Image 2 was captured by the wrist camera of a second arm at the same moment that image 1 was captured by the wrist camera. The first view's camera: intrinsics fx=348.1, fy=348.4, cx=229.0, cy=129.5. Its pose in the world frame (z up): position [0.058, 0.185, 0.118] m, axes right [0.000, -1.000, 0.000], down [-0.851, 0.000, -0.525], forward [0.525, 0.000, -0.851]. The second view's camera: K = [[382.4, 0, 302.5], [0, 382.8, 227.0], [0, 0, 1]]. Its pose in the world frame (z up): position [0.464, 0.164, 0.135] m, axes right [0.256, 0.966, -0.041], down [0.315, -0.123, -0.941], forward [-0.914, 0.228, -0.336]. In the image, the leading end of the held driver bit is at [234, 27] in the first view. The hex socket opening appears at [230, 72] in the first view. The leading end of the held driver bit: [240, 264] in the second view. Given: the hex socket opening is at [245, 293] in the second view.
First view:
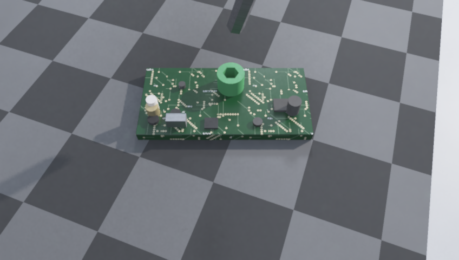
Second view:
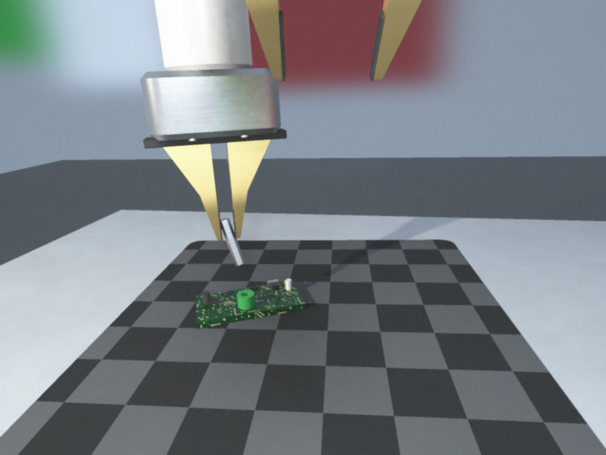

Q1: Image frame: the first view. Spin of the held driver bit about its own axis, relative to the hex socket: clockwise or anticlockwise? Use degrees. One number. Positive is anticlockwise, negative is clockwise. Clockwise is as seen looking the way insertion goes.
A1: 0
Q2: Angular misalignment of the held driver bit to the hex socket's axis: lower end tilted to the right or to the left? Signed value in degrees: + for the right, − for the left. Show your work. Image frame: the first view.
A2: Lower end at [234, 27]
10 mm back along its center line: [240, 13]
If it were straight, that would be at [235, 9]
The difference has a component of 5.2 px to the right
At about 2.32 px/mm, that's 5.2 / 2.32 = 2.2 mm
Its tail end leans asin(2.2 / 10) = 13° that way, so its lower end points to the left
So: -13
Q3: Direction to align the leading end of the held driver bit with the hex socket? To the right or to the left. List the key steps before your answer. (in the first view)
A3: Lower end at [234, 27], hex socket at [230, 72]
Gap along the axis ≈ 28.3 mm
Pushed straight in, it lands at [234, 69]
Its miss has a component of 3.4 px to the right
Scale that way ≈ 1.91 px/mm
Offset = 3.4 / 1.91 = 1.8 mm
So: Left
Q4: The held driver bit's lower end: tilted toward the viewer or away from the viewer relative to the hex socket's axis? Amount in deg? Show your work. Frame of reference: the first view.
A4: Lower end at [234, 27]
10 mm back along its center line: [240, 13]
If it were straight, that would be at [235, 9]
The difference has a component of 2.9 px toward the viewer
At about 1.56 px/mm, that's 2.9 / 1.56 = 1.9 mm
Its tail end leans asin(1.9 / 10) = 11° that way, so its lower end points away from the viewer
So: Away, 11°
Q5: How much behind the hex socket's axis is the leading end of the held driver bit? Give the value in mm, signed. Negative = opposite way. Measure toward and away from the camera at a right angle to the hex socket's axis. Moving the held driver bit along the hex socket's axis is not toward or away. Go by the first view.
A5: 2.3
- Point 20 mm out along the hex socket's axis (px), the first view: [230, 44]
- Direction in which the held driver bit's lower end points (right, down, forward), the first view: [-0.22, 0.34, 0.91]
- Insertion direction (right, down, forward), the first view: [0.00, 0.53, 0.85]
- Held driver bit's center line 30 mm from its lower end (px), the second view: [227, 229]
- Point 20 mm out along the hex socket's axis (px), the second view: [243, 272]
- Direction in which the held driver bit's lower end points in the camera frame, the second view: [0.30, 0.93, 0.20]
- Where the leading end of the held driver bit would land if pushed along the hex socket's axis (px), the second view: [243, 295]
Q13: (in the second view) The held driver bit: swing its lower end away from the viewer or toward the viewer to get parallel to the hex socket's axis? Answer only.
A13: Away
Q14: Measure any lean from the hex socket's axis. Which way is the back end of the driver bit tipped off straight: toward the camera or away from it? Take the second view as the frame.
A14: The back end is tipped away from the camera.
